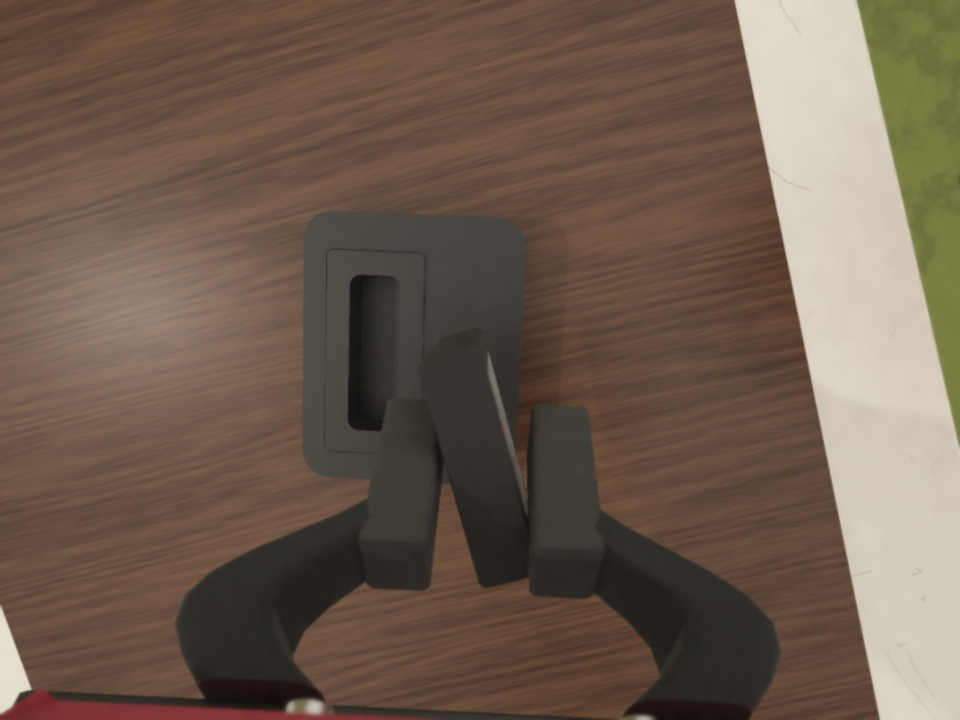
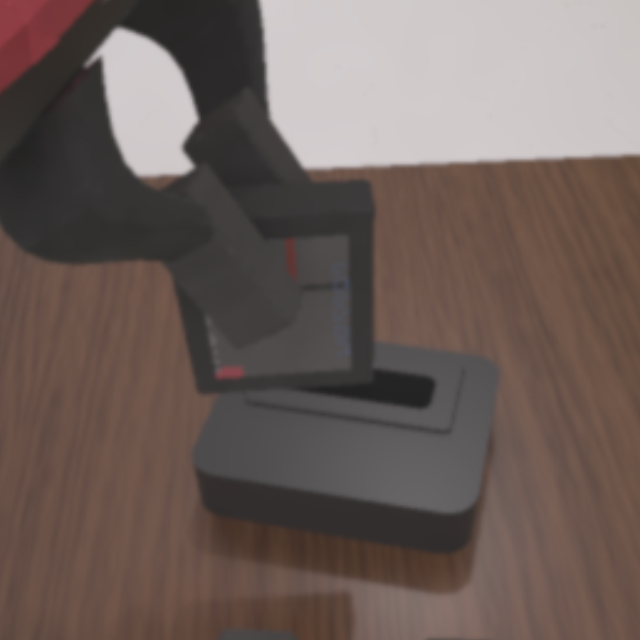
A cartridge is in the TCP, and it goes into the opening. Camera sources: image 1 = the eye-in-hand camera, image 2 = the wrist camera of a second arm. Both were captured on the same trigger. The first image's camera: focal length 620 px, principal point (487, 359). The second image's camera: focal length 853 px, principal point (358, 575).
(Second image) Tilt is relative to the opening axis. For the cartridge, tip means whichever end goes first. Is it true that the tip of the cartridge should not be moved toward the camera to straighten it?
No
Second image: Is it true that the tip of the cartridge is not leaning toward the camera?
Yes
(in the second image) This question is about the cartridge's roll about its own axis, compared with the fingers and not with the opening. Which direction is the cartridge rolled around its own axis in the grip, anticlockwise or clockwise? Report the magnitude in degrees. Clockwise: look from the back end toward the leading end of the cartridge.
18 degrees anticlockwise
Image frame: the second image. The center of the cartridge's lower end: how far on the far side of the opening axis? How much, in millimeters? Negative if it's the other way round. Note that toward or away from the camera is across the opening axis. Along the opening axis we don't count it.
-28.8
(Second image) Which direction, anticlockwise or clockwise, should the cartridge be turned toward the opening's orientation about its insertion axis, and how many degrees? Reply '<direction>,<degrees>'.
clockwise,17
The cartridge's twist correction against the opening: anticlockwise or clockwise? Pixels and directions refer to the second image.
The twist correction is clockwise.
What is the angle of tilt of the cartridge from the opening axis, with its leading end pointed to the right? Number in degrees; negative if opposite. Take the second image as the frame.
1
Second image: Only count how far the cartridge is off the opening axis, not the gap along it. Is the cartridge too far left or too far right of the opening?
left
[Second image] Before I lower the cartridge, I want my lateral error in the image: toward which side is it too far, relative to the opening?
The left.
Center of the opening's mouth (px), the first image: (373, 354)
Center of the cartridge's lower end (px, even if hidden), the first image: (482, 415)
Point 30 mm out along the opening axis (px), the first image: (344, 369)
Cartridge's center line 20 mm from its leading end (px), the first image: (481, 436)
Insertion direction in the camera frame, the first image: [0.04, -0.12, 0.99]
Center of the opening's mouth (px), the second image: (356, 382)
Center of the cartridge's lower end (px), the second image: (284, 374)
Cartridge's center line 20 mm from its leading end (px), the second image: (277, 302)
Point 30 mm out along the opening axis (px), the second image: (355, 289)
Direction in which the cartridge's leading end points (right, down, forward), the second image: [0.01, 0.57, 0.82]
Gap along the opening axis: 27.8 mm
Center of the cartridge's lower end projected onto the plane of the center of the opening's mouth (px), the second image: (292, 459)
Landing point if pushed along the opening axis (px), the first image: (487, 394)
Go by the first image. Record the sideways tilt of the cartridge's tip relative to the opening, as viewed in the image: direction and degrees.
Left, 2°
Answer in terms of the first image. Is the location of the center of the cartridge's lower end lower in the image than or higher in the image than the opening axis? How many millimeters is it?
11.1 mm lower
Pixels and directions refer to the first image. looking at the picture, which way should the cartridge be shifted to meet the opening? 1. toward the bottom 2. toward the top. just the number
2
